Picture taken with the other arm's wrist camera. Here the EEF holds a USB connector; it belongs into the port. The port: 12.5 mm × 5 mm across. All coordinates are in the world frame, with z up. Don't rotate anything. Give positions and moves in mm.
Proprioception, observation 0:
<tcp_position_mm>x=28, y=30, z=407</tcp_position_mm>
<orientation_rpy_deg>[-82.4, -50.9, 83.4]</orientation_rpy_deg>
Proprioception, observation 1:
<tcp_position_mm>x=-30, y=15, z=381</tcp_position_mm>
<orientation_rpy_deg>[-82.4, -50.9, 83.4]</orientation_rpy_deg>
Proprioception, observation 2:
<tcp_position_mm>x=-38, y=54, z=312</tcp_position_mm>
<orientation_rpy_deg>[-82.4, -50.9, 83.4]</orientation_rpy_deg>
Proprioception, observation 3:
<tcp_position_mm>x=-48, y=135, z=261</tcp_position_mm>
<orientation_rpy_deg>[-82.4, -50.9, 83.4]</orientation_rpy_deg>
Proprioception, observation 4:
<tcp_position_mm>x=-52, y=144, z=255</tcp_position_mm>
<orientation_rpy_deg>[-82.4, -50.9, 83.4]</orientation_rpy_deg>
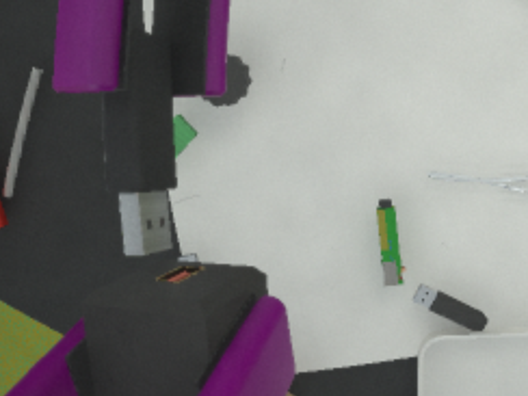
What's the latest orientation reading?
[-82.4, -50.9, 83.4]
